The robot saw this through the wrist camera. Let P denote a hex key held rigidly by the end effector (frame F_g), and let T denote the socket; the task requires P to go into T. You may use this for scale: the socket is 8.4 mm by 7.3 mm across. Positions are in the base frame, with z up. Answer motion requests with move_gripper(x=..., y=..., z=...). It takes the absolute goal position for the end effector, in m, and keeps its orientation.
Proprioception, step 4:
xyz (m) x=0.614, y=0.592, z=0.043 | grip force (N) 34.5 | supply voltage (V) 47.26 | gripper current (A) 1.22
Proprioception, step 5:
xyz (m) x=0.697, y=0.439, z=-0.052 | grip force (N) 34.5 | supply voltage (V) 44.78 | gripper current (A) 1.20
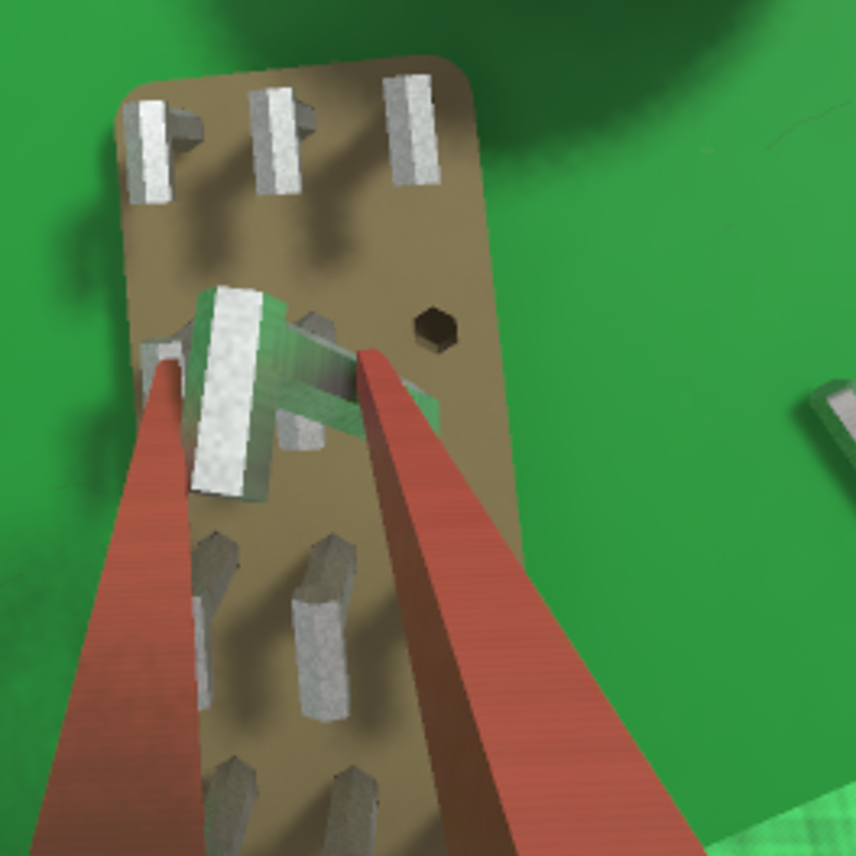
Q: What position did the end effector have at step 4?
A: x=0.614, y=0.592, z=0.043
